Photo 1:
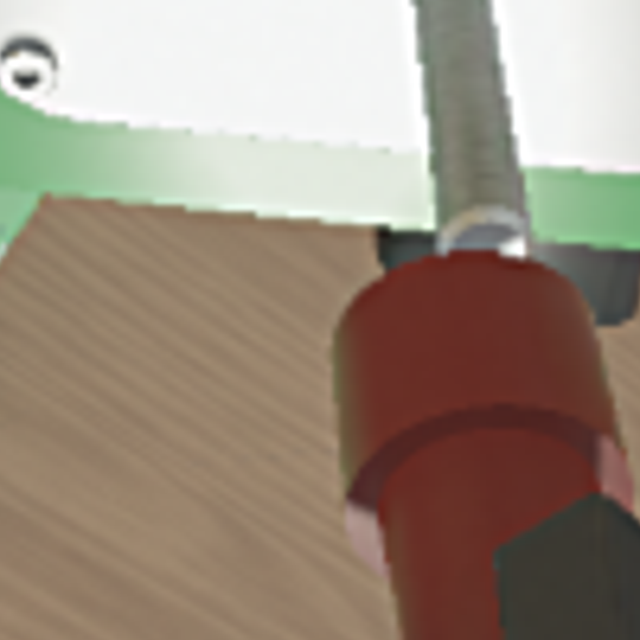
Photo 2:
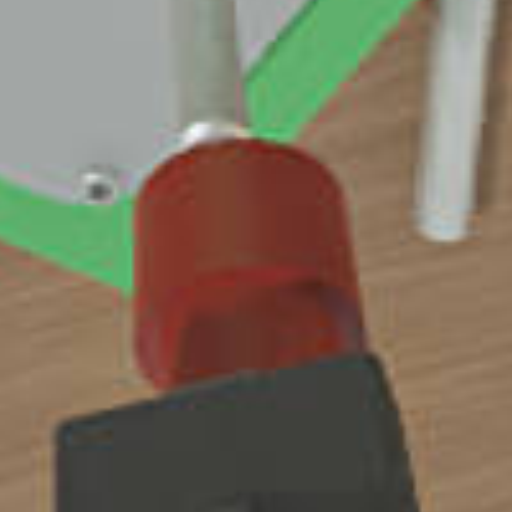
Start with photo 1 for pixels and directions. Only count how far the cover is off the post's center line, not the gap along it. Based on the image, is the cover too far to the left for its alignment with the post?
Yes

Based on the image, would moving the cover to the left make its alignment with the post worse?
Yes

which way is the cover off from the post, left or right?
left
